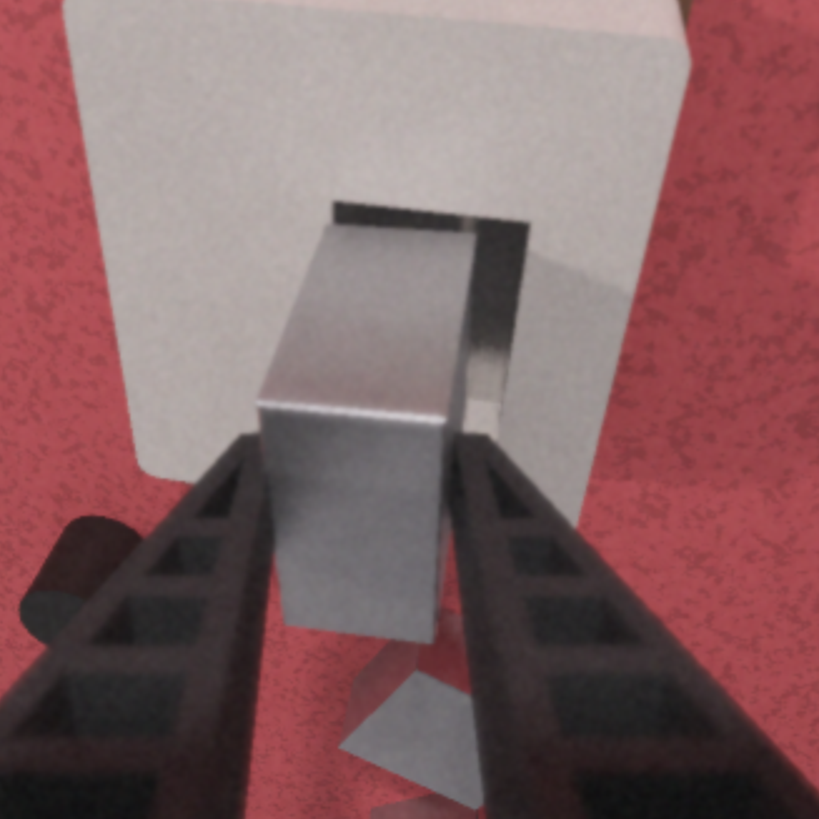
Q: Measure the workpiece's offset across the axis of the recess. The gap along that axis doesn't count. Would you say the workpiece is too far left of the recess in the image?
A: Yes

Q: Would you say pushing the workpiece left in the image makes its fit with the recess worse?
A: Yes

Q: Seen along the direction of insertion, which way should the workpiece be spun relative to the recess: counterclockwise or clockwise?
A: It should be spun clockwise.

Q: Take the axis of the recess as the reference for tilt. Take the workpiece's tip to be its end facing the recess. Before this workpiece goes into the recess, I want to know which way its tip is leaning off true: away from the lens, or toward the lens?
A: Toward the lens

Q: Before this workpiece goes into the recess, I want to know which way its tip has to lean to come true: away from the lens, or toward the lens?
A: Away from the lens

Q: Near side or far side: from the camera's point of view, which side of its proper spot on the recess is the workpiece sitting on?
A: Near side

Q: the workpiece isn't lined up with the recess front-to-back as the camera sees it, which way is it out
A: forward, toward the camera

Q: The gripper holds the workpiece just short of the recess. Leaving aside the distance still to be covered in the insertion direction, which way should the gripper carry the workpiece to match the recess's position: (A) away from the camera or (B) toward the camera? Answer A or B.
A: A
